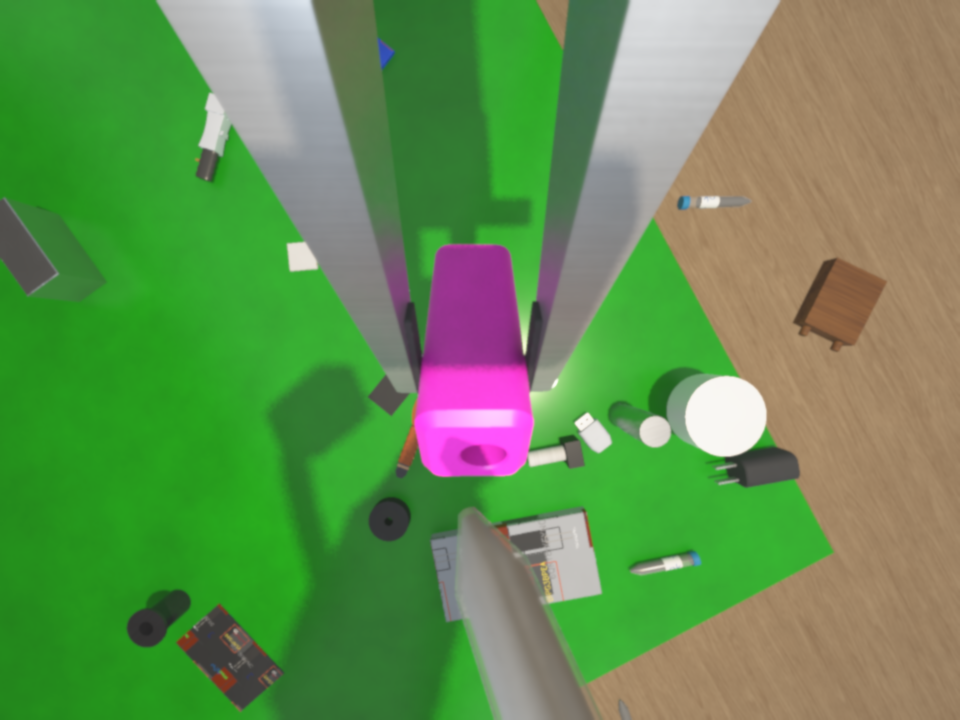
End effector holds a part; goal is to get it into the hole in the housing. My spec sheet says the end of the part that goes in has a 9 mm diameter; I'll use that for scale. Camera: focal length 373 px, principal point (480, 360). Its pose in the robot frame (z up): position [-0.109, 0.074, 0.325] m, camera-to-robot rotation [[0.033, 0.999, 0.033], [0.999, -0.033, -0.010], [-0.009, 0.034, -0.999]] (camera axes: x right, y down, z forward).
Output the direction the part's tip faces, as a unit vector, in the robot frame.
[-0.62, -0.37, -0.69]
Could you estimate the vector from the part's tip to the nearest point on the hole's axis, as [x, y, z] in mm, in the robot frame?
[19.4, 2.1, -19.4]
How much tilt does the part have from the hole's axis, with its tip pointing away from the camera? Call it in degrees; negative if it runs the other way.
+4
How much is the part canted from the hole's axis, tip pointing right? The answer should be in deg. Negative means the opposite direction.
-21
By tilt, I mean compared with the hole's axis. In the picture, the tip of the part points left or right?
left
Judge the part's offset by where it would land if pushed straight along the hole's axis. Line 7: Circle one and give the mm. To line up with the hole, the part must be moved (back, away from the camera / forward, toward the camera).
Back, away from the camera, 27.3 mm
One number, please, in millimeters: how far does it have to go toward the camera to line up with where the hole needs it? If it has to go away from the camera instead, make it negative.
-27.3 mm
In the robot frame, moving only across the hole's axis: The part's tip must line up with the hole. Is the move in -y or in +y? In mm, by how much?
2.1 mm +y
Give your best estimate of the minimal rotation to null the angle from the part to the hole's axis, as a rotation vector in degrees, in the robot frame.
[15, 3, -15]
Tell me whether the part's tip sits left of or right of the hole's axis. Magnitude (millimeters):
2.8 mm left
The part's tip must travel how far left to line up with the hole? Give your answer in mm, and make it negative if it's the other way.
-2.8
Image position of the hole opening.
(483, 457)
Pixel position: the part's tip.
(466, 512)
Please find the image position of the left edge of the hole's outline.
(460, 457)
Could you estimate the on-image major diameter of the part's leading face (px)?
18
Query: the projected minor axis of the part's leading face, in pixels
7
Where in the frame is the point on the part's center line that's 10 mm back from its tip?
(499, 594)
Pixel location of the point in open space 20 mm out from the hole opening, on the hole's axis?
(486, 554)
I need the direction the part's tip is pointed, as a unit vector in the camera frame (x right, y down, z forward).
[-0.38, -0.63, 0.67]
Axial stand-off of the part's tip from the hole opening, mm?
22.6 mm
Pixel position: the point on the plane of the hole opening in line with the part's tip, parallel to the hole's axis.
(467, 378)
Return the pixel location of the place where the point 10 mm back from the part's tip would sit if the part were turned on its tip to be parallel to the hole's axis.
(466, 603)
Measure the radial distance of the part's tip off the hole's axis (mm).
27.5
